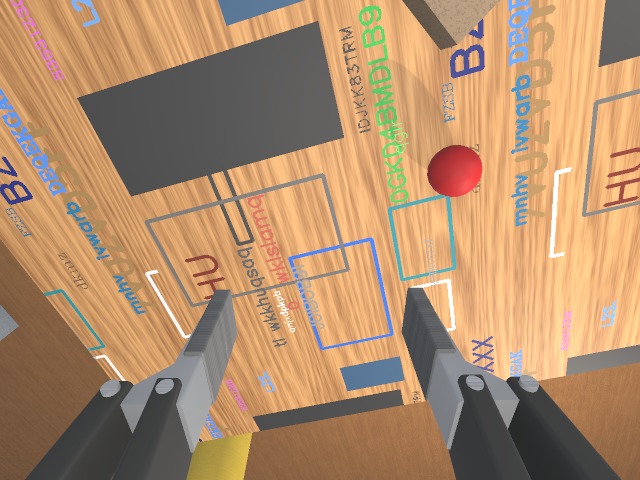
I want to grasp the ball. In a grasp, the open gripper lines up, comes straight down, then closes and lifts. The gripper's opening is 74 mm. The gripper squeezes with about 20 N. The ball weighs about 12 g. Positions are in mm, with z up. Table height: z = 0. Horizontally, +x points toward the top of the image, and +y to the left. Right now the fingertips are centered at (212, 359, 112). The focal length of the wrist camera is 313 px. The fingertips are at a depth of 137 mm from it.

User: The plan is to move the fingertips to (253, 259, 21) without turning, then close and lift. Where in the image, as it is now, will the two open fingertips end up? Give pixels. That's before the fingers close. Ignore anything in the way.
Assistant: (415, 170) and (530, 169)

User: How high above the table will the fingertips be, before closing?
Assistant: 21 mm

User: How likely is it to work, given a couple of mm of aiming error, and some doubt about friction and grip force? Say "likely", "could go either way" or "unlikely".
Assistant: could go either way

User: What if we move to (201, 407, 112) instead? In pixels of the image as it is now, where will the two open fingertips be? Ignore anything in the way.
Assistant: (129, 332) and (294, 330)

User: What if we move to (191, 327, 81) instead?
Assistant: (309, 307) and (442, 305)

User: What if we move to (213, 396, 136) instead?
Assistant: (116, 353) and (319, 351)

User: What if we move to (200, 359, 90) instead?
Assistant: (247, 304) and (390, 303)

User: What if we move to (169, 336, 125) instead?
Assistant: (288, 407) and (449, 405)

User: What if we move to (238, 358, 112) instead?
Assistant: (228, 260) and (412, 258)

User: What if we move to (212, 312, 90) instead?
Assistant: (339, 283) and (486, 281)
